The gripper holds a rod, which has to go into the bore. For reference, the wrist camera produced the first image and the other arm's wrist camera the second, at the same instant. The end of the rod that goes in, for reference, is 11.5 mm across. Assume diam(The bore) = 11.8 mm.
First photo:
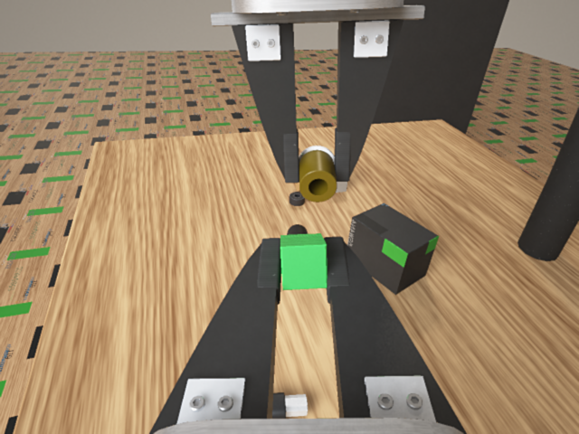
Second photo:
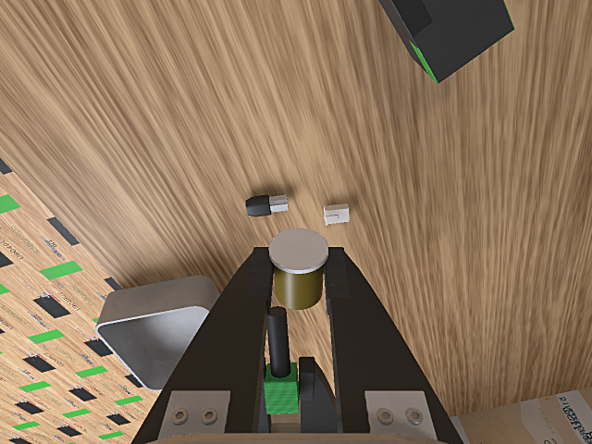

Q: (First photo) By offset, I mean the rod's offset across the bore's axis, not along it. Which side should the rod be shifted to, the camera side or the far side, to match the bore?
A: The camera side, 10.6 mm.

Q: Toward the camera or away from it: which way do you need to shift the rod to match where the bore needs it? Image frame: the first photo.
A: Toward

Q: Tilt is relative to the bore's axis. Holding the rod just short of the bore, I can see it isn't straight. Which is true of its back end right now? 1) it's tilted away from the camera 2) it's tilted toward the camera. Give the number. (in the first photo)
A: 2

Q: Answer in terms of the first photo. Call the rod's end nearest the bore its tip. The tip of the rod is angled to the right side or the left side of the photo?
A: It is angled to the left side.

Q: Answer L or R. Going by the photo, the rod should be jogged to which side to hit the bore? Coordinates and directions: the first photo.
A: R
